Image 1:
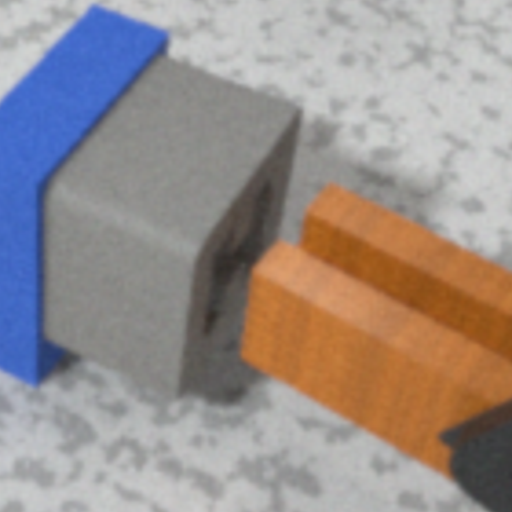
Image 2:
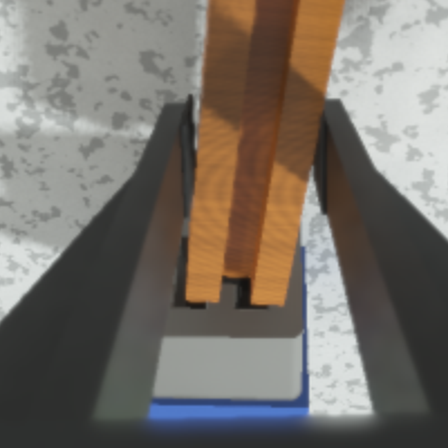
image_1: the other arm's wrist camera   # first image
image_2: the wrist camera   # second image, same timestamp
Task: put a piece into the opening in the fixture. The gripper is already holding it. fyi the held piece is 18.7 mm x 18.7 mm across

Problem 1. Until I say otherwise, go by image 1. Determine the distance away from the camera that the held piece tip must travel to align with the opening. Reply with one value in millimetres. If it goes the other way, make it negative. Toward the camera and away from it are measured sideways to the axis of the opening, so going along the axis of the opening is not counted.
5.3

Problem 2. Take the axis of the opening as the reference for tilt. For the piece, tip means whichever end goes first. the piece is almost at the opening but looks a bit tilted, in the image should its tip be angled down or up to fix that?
its tip should be angled down.

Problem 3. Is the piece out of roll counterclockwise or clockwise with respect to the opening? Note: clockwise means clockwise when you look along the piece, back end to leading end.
counterclockwise

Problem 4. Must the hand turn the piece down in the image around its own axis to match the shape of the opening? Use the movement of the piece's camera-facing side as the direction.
no

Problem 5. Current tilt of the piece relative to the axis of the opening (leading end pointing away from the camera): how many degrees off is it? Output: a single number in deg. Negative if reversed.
4.8

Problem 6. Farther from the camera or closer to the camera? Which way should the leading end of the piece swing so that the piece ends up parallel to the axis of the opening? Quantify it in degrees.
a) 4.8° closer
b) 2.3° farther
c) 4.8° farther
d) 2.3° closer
a
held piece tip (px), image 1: [284, 270]
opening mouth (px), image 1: [239, 257]
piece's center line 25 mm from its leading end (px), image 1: [458, 364]
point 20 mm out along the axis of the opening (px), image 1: [375, 316]
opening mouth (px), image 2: [222, 270]
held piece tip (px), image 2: [234, 263]
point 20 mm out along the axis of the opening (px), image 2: [218, 203]
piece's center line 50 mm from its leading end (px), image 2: [261, 67]
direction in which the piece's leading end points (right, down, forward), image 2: [-0.09, 0.76, 0.64]
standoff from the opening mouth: 7.5 mm
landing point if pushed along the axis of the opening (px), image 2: [235, 287]
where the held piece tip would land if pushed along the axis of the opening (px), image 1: [233, 248]

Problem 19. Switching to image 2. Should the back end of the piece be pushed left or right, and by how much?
Left, 6.7°

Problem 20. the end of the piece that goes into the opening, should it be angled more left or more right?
right
